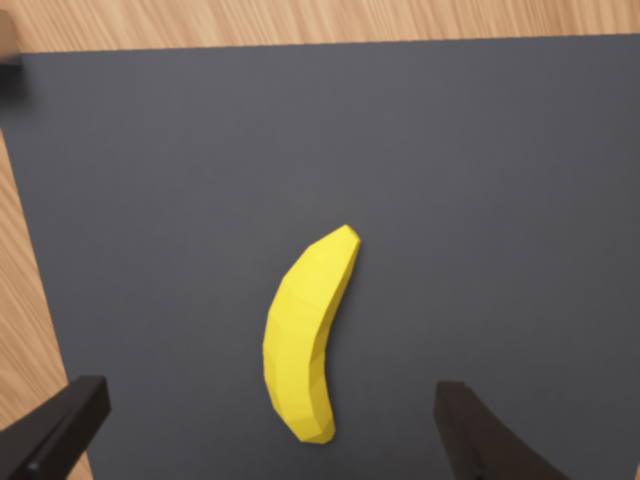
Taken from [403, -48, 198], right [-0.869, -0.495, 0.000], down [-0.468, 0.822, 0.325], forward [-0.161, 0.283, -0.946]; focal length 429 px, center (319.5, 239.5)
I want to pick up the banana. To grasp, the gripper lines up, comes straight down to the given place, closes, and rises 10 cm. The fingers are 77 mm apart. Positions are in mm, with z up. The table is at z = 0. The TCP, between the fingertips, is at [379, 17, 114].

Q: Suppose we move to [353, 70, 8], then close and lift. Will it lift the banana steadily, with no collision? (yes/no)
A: yes

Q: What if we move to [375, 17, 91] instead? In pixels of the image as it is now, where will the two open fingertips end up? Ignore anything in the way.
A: [162, 347] and [428, 351]

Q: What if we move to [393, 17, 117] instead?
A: [47, 379] and [389, 384]

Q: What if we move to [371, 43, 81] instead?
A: [152, 394] and [385, 398]
